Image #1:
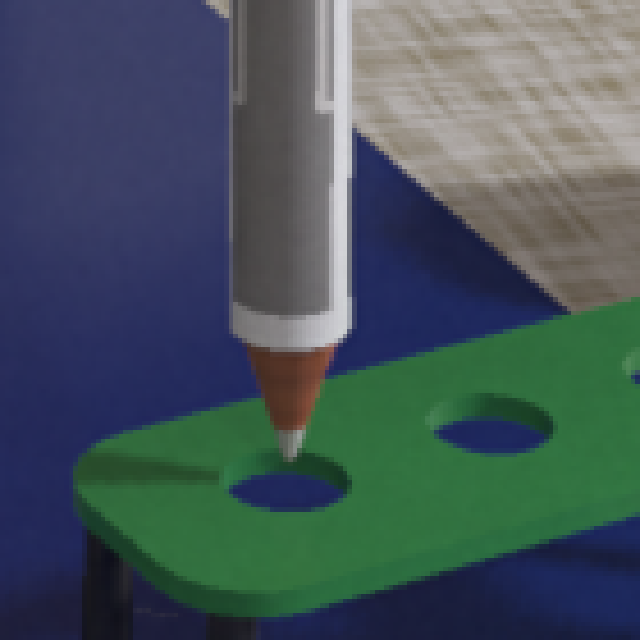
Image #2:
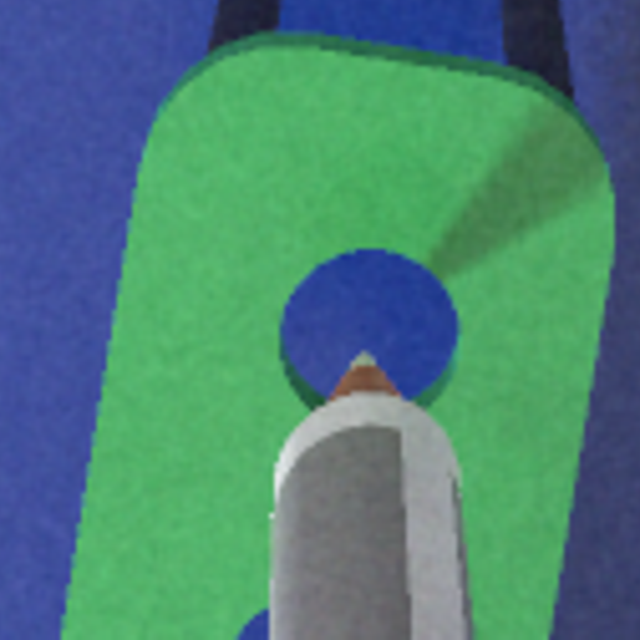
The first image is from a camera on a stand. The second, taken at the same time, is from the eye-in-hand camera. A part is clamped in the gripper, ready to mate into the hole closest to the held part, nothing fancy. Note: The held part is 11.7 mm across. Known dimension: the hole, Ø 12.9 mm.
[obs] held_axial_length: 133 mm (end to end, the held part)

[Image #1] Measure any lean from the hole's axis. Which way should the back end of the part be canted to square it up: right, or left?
It should be canted right.

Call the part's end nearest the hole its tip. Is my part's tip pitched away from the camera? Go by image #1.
No.
